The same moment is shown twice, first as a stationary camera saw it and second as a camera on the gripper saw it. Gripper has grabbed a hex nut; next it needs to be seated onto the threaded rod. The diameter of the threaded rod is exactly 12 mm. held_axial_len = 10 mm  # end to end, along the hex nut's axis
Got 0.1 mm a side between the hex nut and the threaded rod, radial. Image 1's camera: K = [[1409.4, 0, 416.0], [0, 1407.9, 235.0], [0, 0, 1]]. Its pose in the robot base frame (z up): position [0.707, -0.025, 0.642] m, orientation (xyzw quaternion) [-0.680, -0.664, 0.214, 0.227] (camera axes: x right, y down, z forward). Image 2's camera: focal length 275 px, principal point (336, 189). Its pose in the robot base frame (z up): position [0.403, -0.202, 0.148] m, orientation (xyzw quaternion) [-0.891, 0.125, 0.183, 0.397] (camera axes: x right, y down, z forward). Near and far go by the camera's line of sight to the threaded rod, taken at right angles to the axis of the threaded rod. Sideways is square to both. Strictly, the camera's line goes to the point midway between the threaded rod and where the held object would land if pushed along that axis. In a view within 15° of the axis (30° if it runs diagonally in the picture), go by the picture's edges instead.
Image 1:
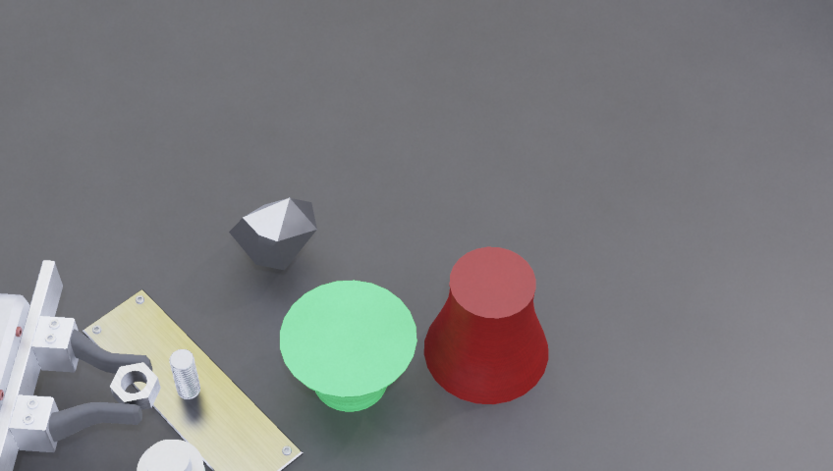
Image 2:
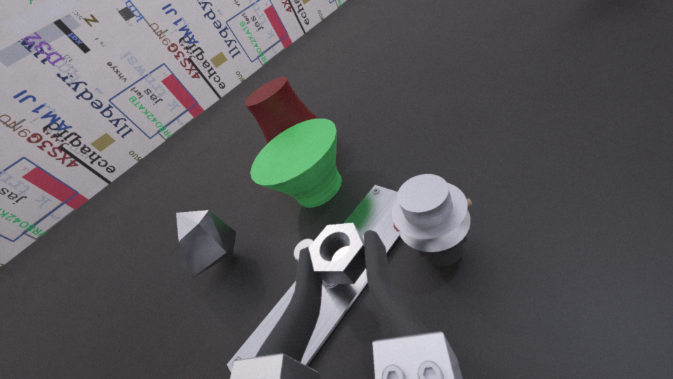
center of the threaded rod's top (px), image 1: (181, 358)
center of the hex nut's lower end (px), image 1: (137, 393)
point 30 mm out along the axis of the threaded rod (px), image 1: (173, 325)
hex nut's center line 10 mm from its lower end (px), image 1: (133, 382)
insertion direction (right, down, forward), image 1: [-0.01, 0.59, 0.81]
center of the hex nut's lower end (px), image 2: (345, 260)
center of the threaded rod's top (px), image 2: (304, 248)
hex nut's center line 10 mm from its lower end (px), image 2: (334, 246)
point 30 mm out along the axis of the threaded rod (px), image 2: (266, 209)
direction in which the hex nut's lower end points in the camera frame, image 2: [0.43, 0.66, 0.62]
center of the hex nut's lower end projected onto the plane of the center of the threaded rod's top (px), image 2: (352, 268)
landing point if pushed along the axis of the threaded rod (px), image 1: (139, 400)
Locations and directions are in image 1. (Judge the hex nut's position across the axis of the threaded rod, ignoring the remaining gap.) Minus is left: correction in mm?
24.0 mm
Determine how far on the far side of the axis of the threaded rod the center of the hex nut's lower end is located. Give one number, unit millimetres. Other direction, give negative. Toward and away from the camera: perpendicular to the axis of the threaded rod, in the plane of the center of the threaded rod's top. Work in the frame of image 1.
-15.9
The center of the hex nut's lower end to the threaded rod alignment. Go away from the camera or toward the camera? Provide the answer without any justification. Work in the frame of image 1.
away
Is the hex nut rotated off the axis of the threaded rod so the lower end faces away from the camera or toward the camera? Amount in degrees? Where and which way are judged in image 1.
0 deg
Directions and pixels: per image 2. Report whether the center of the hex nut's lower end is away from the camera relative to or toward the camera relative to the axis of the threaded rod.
toward
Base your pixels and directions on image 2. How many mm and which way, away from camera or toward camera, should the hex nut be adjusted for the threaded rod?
27.1 mm away from the camera.
